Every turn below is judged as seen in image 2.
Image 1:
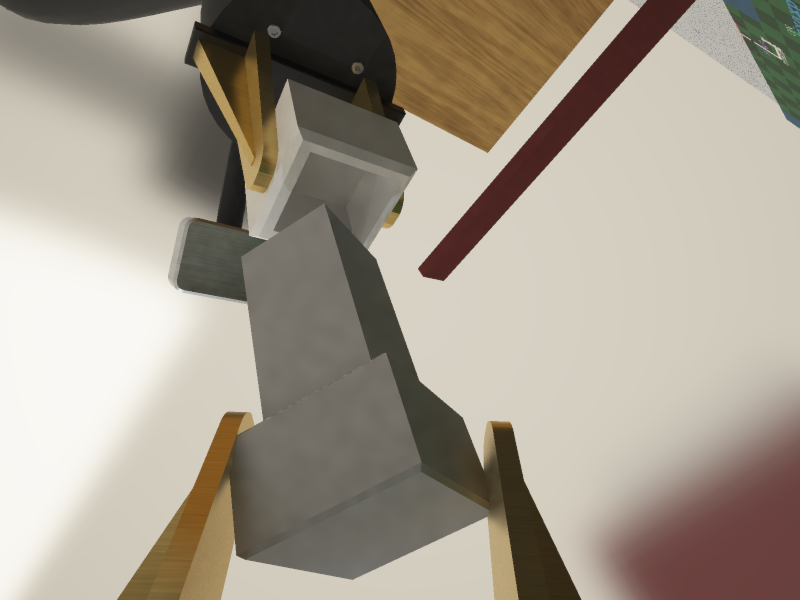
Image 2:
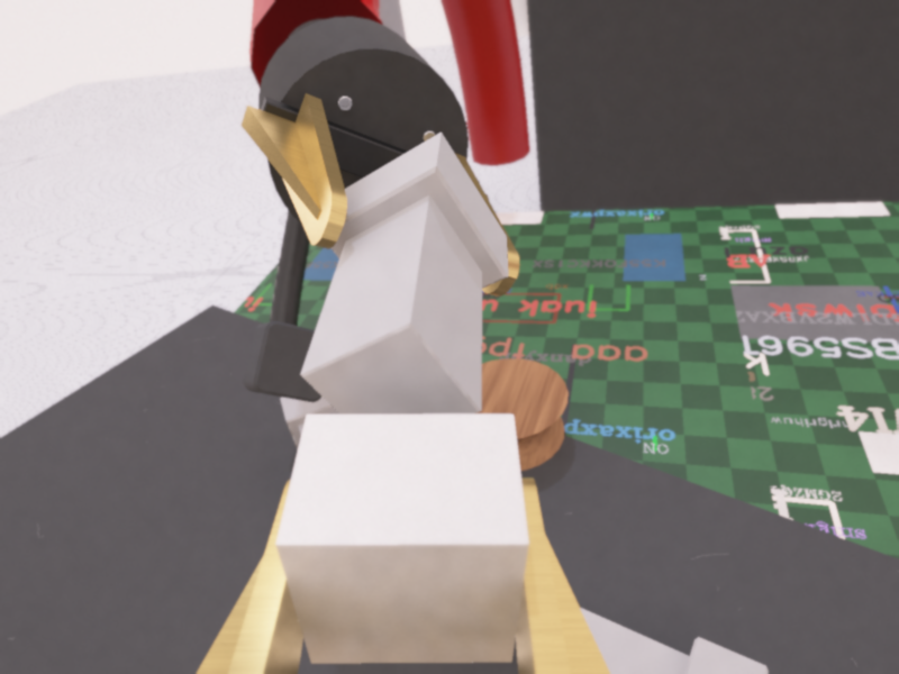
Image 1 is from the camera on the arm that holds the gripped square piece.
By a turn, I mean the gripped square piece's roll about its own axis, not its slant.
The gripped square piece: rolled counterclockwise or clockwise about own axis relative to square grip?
Clockwise
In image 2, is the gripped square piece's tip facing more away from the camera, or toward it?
Toward
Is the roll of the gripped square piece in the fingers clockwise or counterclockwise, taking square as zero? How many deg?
Clockwise, 30°
